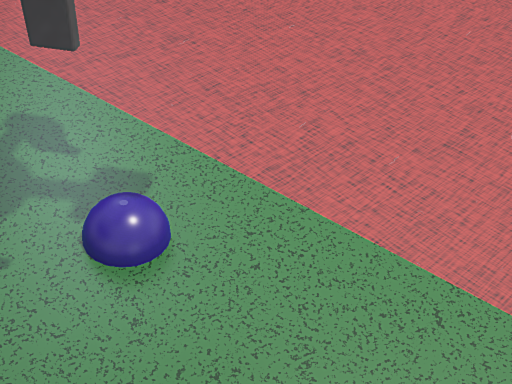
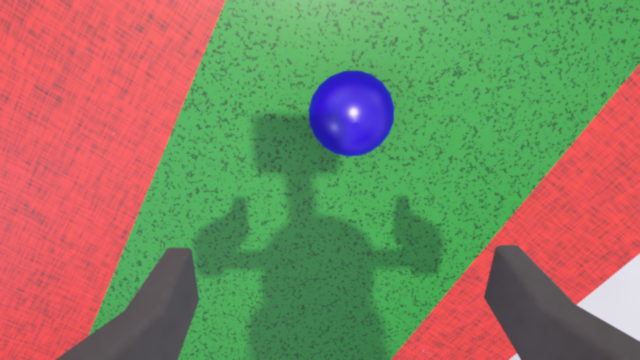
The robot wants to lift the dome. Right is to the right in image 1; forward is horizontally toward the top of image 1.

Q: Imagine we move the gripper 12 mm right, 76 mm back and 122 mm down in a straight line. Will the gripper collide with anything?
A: Yes
